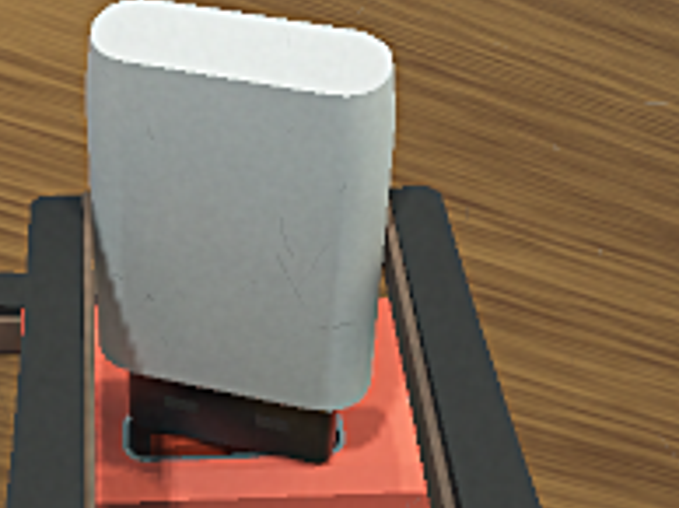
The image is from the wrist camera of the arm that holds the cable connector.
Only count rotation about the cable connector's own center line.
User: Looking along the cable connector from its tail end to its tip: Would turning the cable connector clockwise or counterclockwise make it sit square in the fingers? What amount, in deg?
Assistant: counterclockwise, 18°

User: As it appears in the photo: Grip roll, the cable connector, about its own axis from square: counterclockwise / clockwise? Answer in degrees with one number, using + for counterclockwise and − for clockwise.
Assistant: -18

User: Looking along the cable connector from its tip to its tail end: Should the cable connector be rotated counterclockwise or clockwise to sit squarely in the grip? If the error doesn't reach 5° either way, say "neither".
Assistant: clockwise
